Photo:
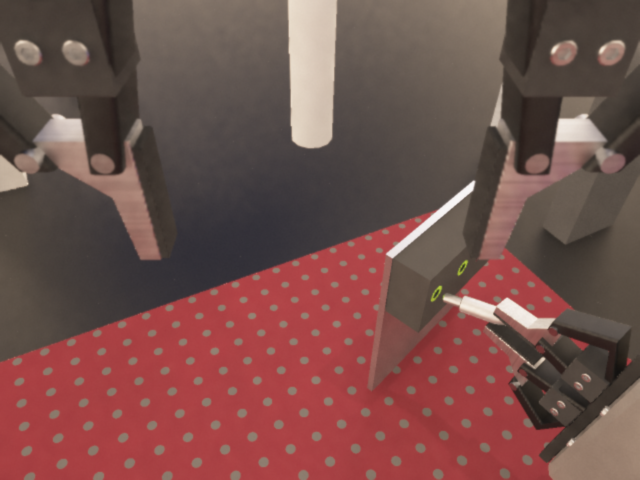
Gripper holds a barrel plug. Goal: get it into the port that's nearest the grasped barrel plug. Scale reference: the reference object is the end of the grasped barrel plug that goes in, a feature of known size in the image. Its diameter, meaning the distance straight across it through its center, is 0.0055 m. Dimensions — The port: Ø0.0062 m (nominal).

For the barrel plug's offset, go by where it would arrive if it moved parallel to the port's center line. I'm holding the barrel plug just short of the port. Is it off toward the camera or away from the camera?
It's off away from the camera.

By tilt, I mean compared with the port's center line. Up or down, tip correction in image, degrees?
Up 12°

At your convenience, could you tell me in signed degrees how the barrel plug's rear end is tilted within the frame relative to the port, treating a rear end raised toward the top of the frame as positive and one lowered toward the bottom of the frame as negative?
+12°

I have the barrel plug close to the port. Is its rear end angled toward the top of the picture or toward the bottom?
Top
